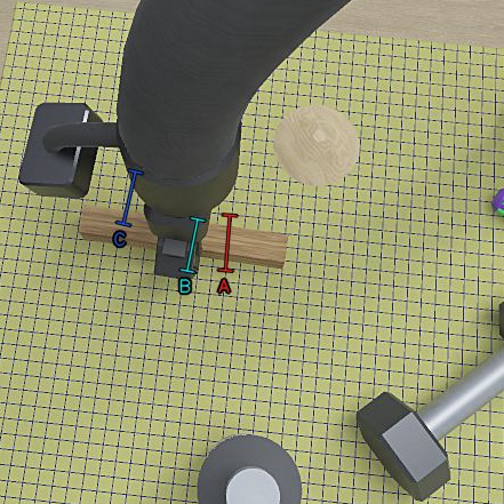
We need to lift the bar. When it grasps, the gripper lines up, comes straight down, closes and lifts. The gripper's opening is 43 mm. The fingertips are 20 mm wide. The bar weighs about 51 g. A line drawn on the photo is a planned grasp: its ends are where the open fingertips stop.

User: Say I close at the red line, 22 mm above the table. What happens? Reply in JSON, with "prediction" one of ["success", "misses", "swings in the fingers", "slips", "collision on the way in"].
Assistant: {"prediction": "success"}
